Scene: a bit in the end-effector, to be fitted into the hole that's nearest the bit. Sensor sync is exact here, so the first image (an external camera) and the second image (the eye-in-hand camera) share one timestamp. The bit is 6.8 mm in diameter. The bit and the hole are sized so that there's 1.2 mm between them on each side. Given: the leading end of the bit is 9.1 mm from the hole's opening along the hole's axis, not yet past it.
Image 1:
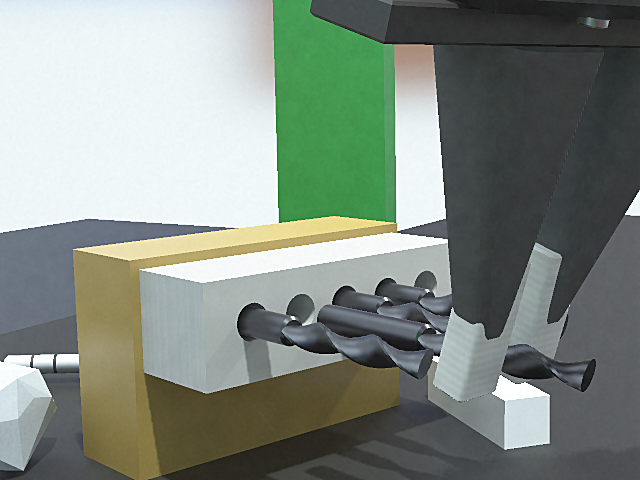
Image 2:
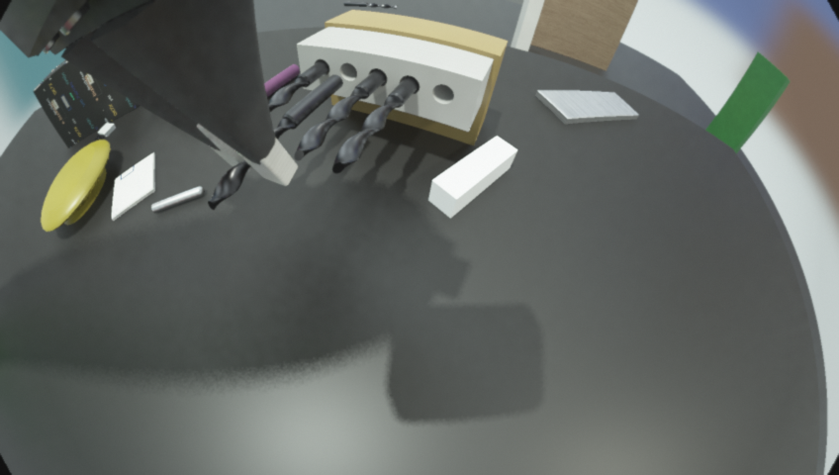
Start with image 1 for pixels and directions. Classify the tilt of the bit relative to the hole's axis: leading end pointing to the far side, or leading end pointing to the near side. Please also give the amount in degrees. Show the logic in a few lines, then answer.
If it were straight, the bit would be seen about 43° from end-on
It's seen about 43° from end-on
Its rear end leans 43 - 43 = 0°
=> 0°
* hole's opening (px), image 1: (300, 312)
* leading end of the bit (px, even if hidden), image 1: (325, 318)
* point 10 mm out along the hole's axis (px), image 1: (328, 318)
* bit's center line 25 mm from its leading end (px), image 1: (402, 334)
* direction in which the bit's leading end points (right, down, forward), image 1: [-0.66, -0.09, 0.75]
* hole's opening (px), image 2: (348, 71)
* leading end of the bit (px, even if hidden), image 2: (337, 80)
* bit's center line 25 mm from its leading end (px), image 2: (301, 111)
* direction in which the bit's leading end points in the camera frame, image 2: [0.36, -0.78, 0.52]
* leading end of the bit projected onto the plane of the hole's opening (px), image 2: (348, 72)
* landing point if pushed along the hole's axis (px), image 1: (300, 312)
